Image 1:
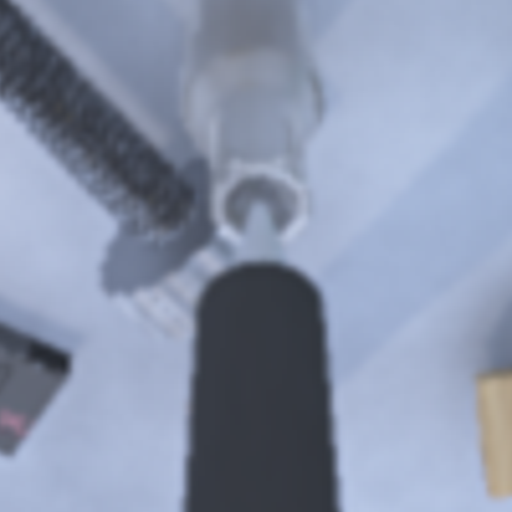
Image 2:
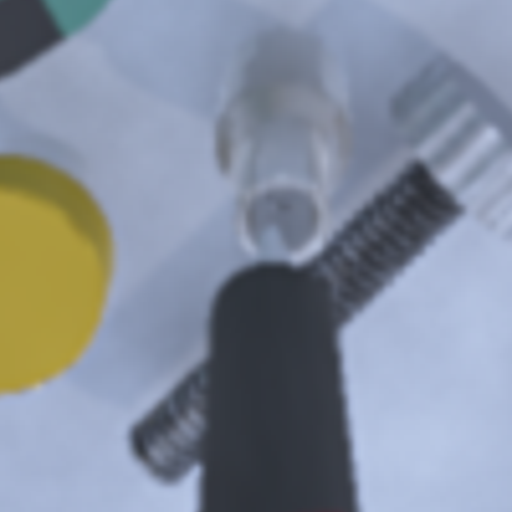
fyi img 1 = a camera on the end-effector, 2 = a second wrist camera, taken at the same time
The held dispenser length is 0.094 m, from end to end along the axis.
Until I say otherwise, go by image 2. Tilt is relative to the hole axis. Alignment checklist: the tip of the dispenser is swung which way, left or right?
left
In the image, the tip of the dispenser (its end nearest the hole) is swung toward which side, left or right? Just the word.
left
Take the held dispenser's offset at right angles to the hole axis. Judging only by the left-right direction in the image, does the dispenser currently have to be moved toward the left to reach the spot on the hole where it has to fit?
No
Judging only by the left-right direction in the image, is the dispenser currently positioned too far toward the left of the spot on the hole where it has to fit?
Yes
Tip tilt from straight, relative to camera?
2° toward the camera.
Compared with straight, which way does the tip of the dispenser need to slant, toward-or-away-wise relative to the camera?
Away from the camera
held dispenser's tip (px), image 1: (259, 208)
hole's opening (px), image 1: (261, 208)
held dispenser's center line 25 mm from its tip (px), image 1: (260, 311)
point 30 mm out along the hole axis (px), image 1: (270, 329)
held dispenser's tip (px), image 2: (271, 233)
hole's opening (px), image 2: (282, 221)
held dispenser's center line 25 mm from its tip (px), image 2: (273, 316)
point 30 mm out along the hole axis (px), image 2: (281, 315)
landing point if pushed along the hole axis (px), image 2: (271, 225)
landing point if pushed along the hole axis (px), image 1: (258, 198)
